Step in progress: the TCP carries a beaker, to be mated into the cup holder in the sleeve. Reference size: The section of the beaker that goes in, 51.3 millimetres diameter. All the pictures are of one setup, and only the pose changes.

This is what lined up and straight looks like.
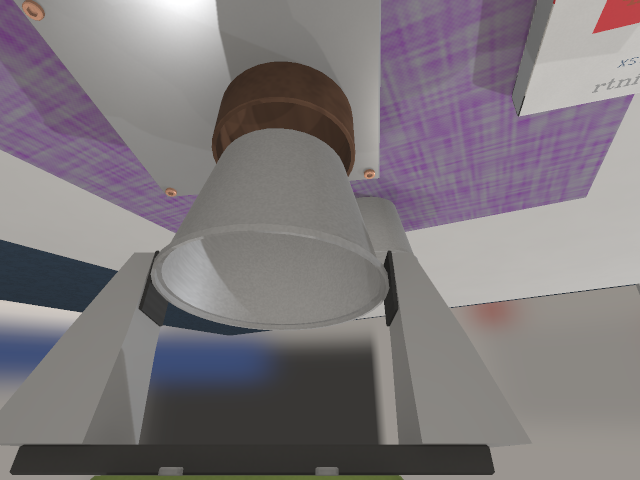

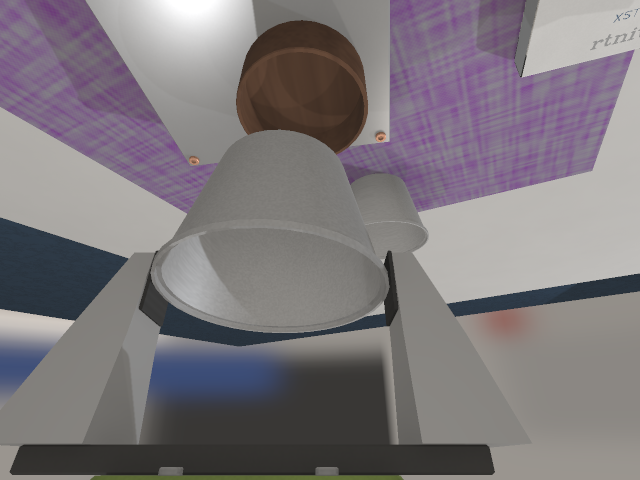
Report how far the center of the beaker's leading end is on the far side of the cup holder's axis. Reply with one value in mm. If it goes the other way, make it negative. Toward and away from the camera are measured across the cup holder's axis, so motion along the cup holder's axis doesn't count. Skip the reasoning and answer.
6.0
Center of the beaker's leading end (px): (283, 180)
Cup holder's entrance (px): (302, 113)
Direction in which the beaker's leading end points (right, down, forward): [0.00, -0.82, 0.57]

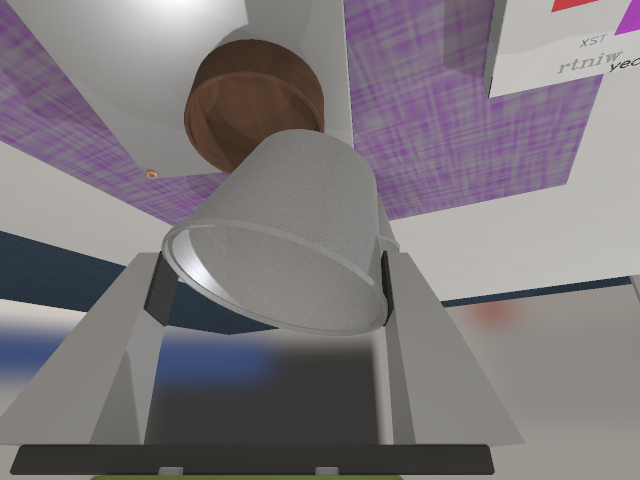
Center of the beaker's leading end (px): (313, 180)
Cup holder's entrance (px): (255, 136)
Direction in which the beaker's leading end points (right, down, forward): [0.25, -0.82, 0.52]

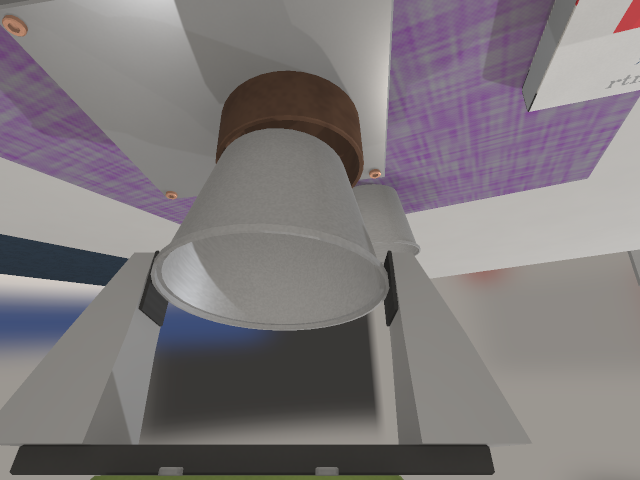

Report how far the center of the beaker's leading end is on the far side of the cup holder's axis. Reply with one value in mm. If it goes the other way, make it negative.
0.4
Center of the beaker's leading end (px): (283, 178)
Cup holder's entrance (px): (291, 171)
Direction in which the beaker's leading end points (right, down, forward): [0.00, -0.84, 0.54]

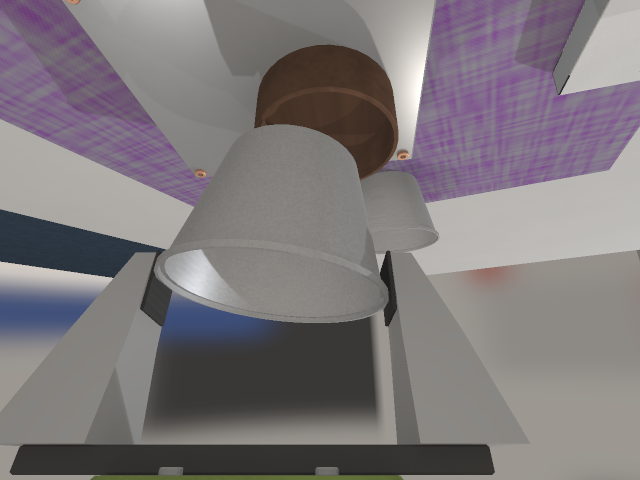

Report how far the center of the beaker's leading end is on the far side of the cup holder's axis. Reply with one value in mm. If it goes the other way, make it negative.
-1.1
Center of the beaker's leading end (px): (293, 171)
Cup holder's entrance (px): (325, 146)
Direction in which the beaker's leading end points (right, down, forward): [0.09, -0.89, 0.45]
